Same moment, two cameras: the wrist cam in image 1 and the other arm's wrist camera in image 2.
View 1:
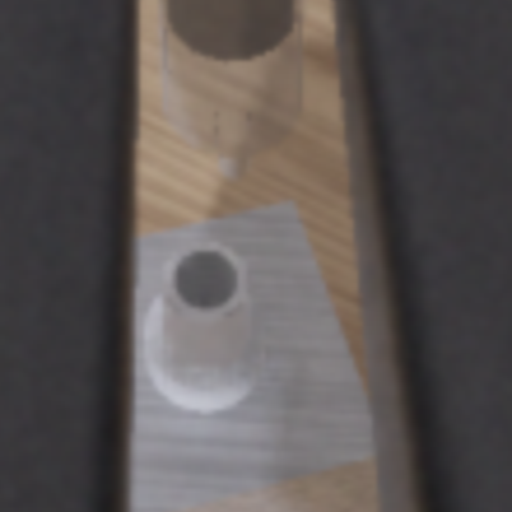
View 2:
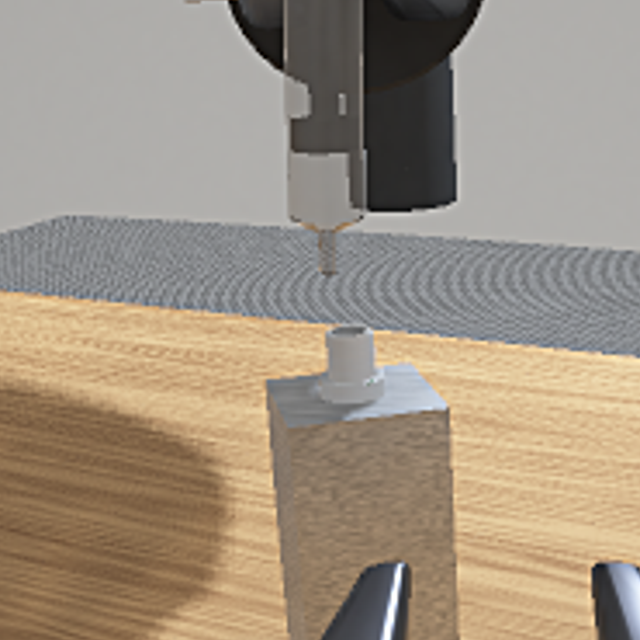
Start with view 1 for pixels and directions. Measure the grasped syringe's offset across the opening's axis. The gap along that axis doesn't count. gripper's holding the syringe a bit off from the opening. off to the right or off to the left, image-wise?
to the right
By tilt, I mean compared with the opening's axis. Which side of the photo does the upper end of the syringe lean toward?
The left.
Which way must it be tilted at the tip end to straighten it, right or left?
left
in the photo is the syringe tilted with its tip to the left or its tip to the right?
right
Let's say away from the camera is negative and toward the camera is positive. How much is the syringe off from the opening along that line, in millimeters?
-4.7 mm
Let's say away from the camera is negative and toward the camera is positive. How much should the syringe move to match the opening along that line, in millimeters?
+4.7 mm
